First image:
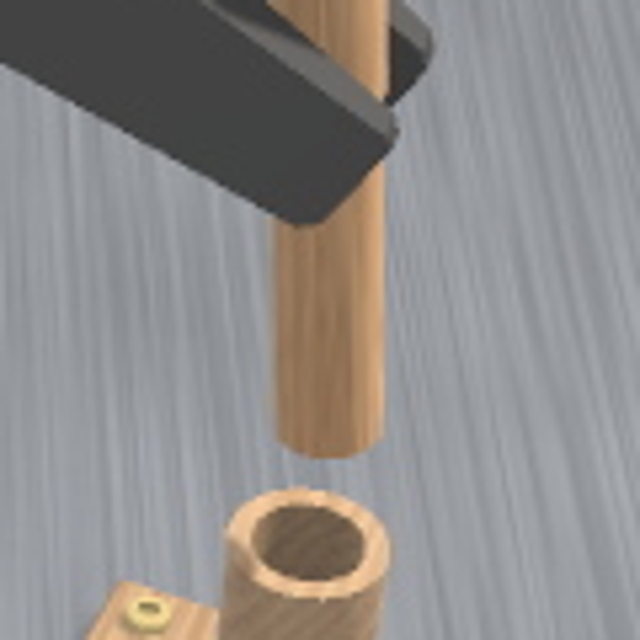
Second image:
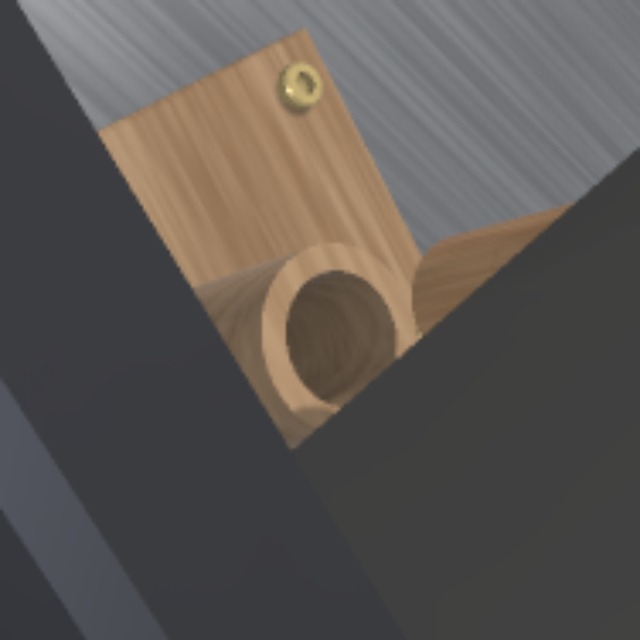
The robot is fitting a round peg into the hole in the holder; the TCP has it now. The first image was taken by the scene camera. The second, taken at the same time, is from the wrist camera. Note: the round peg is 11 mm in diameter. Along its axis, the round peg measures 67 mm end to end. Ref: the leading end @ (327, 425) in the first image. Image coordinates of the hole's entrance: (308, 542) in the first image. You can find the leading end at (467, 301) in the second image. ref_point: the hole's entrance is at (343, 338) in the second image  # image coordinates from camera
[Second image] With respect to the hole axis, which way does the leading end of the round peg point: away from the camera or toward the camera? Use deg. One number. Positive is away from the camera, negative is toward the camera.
+5.5

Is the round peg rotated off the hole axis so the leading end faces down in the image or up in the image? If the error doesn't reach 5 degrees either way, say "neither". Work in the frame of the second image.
neither

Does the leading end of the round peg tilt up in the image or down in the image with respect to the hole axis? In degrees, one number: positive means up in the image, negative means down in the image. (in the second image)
+1.8
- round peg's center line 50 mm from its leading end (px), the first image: (328, 9)
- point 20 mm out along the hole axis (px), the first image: (327, 392)
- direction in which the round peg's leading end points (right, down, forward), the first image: [0.02, 0.87, 0.50]
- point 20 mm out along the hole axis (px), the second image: (497, 293)
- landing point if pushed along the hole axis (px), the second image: (346, 336)
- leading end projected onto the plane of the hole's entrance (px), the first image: (312, 544)

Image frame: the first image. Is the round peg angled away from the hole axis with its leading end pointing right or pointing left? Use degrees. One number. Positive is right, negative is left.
+5.7

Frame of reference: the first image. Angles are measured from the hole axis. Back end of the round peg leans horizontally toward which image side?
Left
